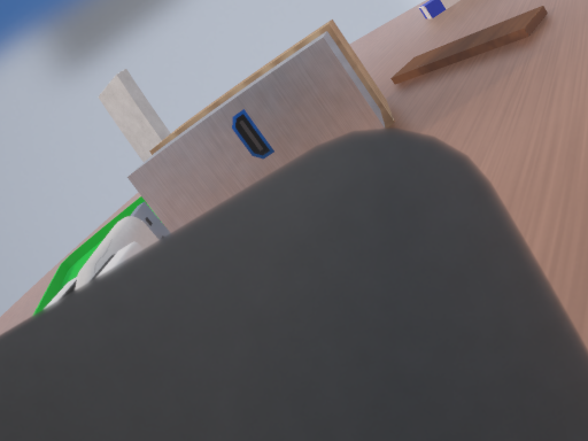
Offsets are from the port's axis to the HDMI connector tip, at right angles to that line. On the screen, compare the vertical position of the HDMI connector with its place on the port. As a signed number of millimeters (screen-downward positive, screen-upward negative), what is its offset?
+12.3 mm
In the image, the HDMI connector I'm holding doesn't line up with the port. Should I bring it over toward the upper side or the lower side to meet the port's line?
upper
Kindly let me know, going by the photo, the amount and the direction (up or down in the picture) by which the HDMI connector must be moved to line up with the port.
Up, 12.3 mm
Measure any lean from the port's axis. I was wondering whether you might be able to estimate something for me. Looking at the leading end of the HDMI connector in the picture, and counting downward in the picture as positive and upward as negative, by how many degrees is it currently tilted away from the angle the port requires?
-4.5°
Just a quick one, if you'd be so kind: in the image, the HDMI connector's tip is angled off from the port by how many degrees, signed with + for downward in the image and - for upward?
-4.5°
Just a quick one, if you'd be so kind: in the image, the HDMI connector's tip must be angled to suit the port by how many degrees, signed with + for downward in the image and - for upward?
+4.5°
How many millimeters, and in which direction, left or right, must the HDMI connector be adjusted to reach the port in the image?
18.7 mm, right
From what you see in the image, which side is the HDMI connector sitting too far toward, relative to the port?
The left
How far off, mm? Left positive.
18.7 mm
